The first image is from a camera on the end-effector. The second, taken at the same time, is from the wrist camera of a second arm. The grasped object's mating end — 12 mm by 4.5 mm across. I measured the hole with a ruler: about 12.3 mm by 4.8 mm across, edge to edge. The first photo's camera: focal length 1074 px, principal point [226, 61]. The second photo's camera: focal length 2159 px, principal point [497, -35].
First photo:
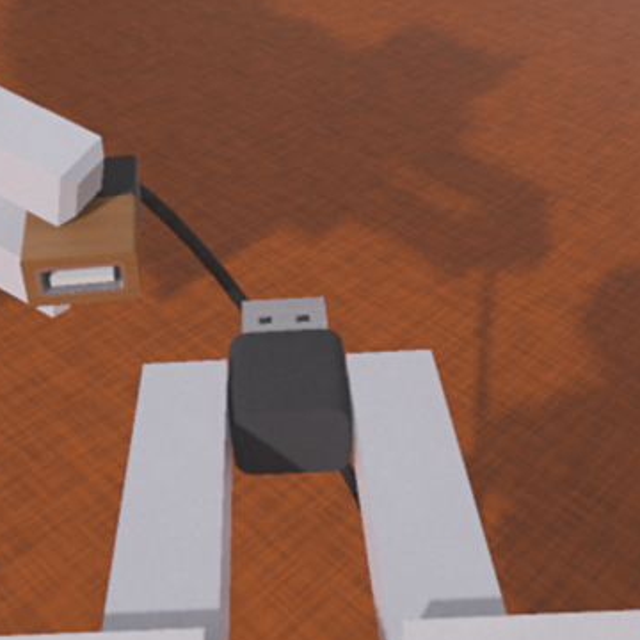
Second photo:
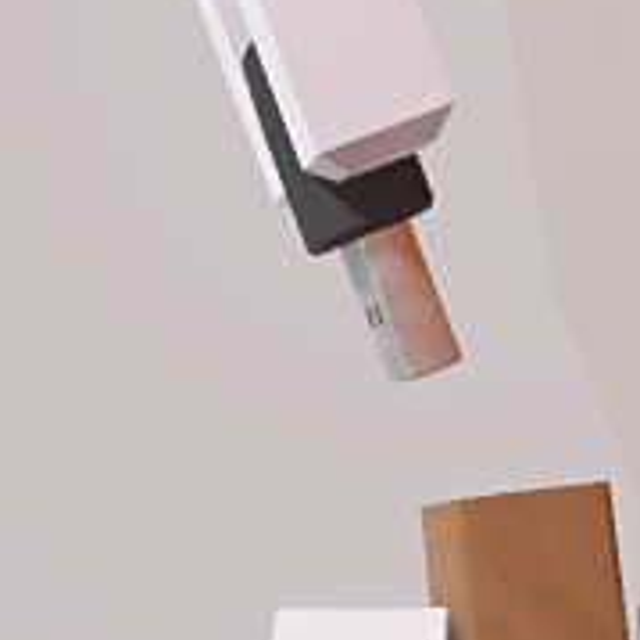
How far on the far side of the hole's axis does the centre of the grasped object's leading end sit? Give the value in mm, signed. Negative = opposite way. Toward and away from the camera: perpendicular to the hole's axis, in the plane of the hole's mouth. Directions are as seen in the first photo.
-1.9
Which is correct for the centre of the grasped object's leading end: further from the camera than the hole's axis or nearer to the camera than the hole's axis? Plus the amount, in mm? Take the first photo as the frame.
Nearer, 1.9 mm
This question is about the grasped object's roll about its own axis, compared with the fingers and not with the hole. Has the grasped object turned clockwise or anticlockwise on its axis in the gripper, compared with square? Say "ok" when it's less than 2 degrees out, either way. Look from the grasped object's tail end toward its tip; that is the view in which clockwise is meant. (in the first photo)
ok
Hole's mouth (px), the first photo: [81, 279]
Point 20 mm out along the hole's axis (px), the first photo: [75, 384]
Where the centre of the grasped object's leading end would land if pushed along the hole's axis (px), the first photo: [275, 260]
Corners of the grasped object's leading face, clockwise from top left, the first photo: [241, 300], [324, 296], [325, 323], [243, 327]
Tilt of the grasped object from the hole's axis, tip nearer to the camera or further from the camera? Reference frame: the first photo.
Further
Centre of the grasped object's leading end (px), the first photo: [283, 311]
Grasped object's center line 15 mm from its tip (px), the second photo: [359, 198]
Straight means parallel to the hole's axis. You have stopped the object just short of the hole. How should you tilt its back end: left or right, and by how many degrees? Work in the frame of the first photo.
Right, 4.8°
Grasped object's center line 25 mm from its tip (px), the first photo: [290, 419]
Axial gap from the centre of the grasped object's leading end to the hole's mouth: 10.7 mm
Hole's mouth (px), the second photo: [510, 494]
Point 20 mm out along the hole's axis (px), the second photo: [474, 195]
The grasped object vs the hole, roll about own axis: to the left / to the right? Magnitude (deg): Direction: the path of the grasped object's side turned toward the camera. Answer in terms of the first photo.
Left, 1.0 degrees
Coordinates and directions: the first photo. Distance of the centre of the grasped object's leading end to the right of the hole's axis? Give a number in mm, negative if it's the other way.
+30.0
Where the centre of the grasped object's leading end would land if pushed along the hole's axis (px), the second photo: [441, 508]
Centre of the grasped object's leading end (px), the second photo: [426, 372]
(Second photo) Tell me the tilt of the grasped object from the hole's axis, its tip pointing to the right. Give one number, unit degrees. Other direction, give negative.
+14.9
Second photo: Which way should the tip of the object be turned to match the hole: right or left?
Left
